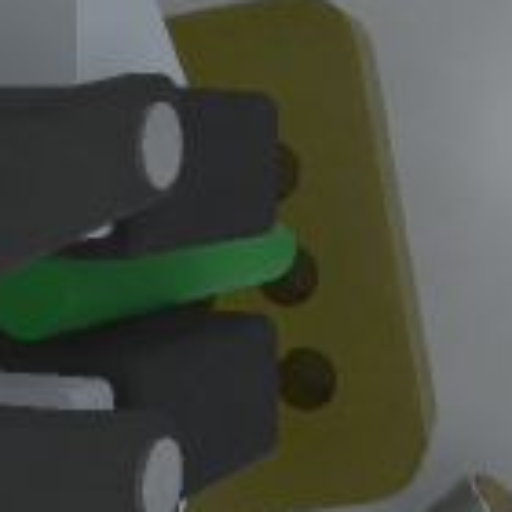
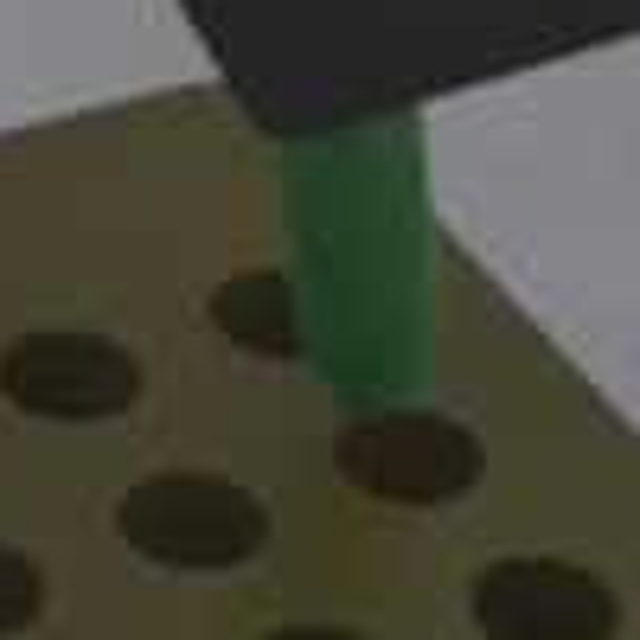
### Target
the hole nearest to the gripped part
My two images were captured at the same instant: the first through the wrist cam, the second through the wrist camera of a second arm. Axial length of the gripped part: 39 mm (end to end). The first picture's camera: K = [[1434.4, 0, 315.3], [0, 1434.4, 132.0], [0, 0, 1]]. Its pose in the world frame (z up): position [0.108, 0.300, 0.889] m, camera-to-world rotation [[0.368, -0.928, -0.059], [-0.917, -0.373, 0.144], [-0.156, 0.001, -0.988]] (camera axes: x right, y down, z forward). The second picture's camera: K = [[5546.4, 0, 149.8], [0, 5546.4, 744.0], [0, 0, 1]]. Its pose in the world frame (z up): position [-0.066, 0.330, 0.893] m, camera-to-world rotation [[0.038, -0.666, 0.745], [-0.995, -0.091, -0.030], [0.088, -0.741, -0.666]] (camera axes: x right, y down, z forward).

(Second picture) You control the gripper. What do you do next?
Tilt the gripped part's back end 10° to the right and 5° further from the camera, pivoting on its tip. Shift the gripped part 1.6 mm to the right and 2.0 mm nearer to the camera. Then push it straight in.
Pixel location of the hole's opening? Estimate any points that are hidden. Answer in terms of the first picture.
(287, 275)
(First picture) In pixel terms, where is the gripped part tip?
(279, 246)
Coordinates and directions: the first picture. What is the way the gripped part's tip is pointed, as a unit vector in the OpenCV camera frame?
[0.35, 0.00, 0.94]
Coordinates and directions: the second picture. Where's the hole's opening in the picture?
(408, 456)
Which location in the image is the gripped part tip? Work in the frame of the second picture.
(374, 384)
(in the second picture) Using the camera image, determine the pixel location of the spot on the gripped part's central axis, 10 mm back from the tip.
(352, 169)
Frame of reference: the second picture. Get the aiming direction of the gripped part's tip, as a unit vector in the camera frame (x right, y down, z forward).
[0.10, 0.69, 0.71]
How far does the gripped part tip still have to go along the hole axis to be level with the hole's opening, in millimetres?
1.4 mm
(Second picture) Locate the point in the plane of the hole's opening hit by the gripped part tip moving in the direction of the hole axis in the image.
(370, 414)
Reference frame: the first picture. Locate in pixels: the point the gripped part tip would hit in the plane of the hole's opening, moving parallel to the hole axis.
(281, 245)
